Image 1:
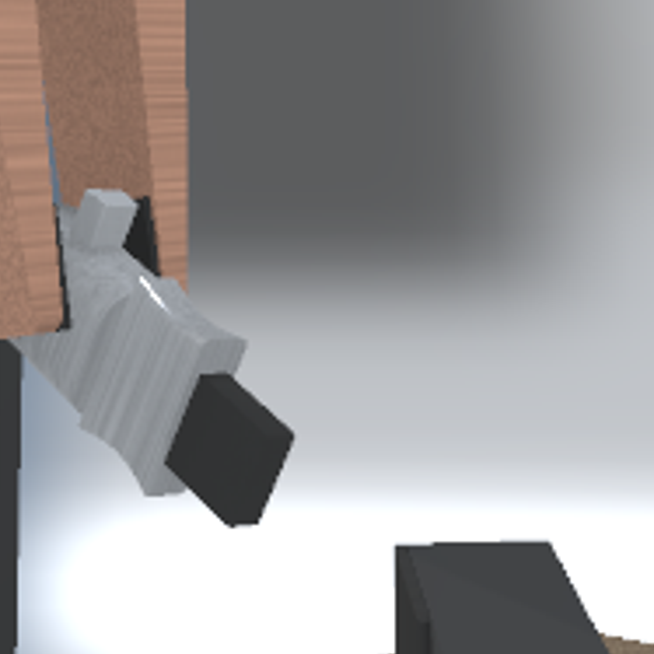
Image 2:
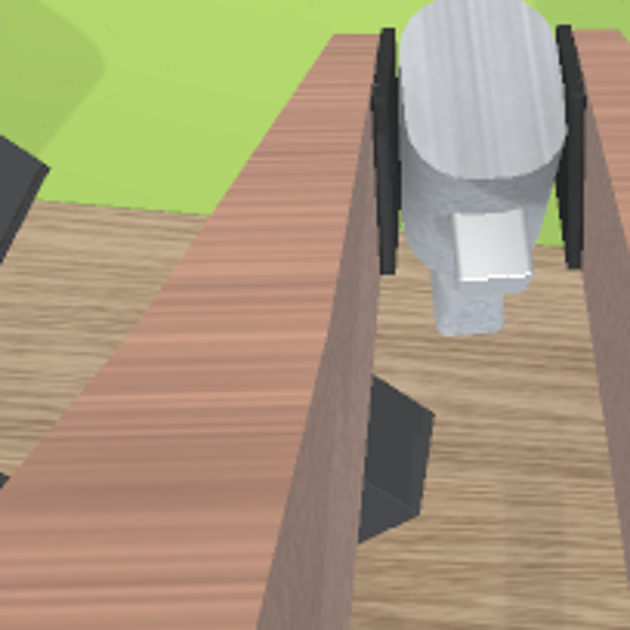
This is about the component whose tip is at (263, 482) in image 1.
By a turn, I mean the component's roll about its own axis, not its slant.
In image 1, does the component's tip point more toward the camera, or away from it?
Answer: Toward

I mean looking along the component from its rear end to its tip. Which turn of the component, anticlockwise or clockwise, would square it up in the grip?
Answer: Clockwise
